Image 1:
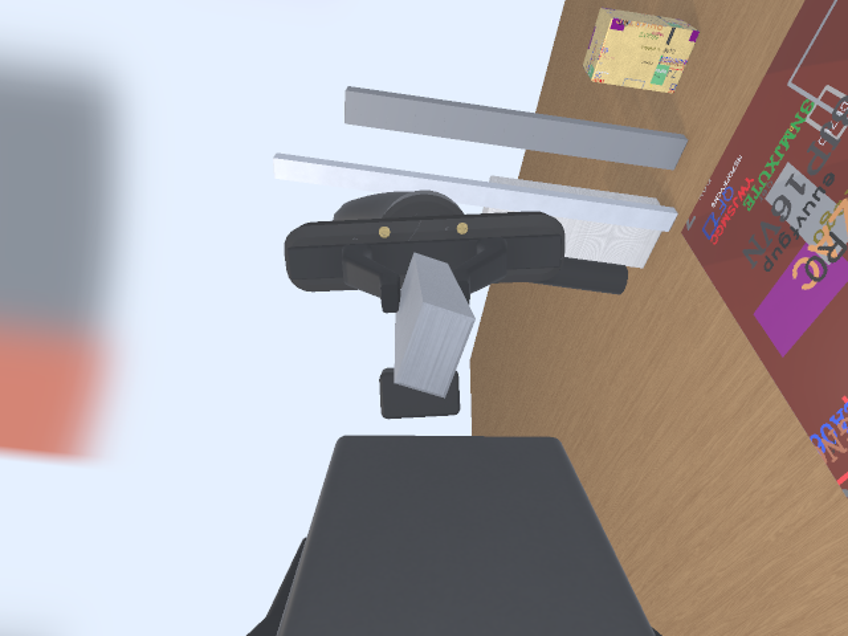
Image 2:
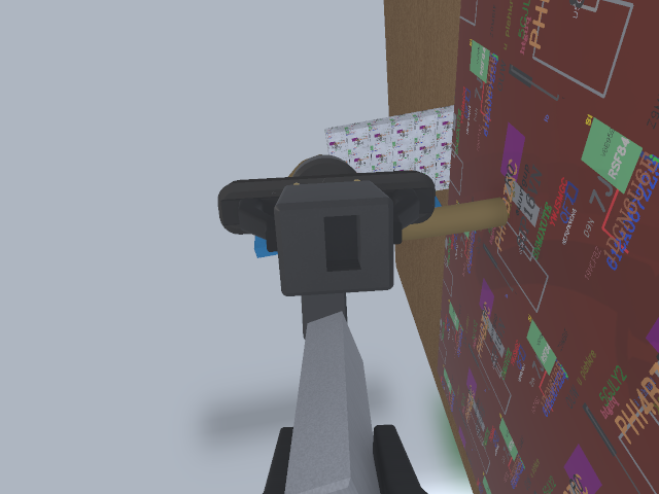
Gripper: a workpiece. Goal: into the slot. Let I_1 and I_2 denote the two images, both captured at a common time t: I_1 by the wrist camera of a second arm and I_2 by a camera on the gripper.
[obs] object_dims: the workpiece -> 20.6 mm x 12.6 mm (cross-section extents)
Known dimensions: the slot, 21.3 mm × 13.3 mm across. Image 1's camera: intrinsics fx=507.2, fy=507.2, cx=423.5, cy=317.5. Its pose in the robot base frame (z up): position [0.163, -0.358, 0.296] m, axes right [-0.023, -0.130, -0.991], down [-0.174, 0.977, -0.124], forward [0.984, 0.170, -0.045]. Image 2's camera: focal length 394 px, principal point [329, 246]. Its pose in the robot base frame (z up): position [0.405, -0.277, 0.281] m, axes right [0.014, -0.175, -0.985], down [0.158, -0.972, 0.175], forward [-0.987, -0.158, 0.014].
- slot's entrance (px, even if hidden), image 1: [459, 518]
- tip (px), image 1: [434, 352]
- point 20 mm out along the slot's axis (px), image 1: [453, 463]
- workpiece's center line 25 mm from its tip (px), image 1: [428, 320]
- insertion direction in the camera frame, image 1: [0.00, 0.30, -0.95]
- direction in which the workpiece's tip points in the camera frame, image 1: [0.05, 0.29, -0.96]
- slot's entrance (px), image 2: [343, 243]
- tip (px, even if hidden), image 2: [335, 341]
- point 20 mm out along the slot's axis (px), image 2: [347, 260]
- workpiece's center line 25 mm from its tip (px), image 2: [336, 385]
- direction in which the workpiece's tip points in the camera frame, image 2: [0.01, -0.27, 0.96]
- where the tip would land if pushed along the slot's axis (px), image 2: [332, 316]
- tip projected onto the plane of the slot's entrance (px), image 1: [436, 389]
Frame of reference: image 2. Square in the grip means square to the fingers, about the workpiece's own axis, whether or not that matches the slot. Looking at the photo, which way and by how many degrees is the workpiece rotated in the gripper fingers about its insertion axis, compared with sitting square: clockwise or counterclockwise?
counterclockwise, 22°
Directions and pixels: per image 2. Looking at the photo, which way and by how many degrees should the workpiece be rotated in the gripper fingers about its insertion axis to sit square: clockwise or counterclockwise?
clockwise, 22°
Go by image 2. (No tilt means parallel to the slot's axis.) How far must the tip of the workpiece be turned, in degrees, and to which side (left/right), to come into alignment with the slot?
3 degrees, left
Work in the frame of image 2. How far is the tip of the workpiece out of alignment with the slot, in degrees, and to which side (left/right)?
3 degrees, right
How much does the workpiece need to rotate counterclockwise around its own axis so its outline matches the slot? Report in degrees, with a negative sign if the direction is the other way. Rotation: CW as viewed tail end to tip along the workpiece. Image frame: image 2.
-18
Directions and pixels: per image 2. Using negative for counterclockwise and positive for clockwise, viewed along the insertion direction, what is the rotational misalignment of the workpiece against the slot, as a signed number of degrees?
-18°
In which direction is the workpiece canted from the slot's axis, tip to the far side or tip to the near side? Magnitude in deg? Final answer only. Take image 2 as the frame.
1° to the far side
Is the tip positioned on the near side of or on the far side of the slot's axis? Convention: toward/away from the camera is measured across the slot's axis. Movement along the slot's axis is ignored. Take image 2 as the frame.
far side
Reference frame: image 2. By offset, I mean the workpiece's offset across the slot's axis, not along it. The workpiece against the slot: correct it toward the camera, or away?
toward the camera
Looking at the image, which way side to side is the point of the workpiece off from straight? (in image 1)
Right
